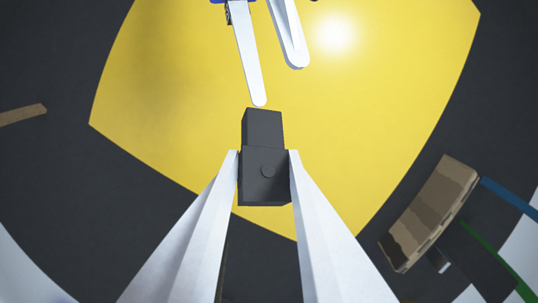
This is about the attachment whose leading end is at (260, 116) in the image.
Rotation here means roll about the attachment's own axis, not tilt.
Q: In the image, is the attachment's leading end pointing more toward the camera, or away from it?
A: Away

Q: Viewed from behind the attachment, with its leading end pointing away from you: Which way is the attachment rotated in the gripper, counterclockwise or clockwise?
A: Clockwise

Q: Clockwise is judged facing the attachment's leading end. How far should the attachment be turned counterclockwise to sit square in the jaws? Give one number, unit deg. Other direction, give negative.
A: -18.0

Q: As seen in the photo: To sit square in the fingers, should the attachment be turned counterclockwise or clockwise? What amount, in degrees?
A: Counterclockwise, 18.0 degrees

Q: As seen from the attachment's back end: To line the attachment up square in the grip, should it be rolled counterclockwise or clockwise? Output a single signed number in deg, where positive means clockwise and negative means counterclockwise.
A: -18.0
